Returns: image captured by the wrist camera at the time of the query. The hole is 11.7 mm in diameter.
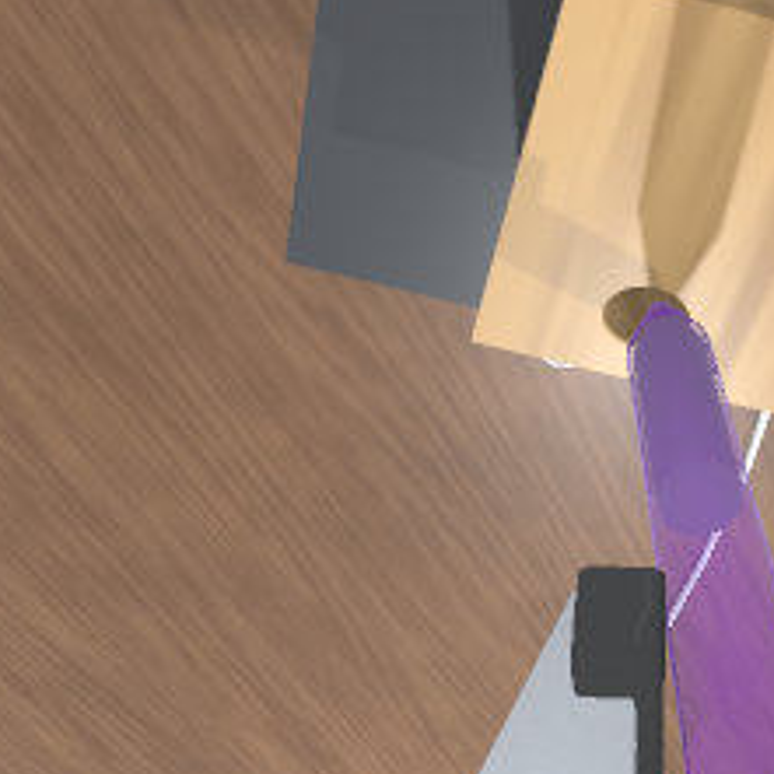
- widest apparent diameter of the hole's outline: 84 px
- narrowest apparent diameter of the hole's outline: 58 px
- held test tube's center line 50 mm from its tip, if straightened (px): (629,714)
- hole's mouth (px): (646,318)
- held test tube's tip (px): (660,309)
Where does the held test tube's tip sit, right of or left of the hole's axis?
right
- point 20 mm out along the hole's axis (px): (634,446)
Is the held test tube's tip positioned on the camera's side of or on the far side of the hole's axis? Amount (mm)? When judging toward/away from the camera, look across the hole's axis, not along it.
camera's side, 2.6 mm
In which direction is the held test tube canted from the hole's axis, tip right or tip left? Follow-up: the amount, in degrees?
left, 9 deg
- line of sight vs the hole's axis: 48 deg
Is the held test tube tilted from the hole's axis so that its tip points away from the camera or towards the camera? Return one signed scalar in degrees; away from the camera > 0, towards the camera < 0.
16
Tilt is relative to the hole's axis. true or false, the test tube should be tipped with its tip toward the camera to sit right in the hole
true
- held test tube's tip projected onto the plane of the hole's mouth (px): (660,306)
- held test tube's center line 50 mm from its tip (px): (724,614)
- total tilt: 19 deg
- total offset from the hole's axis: 3.1 mm
